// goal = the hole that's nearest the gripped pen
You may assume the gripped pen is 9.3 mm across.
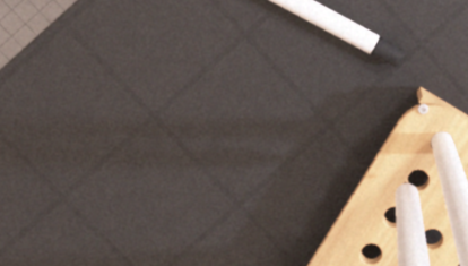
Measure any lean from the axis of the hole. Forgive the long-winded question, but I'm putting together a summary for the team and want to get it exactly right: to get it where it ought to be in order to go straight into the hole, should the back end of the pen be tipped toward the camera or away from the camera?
Away

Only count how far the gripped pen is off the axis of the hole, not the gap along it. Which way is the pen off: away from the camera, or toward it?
toward

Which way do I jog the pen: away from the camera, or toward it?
away

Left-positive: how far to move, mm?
-5.5 mm
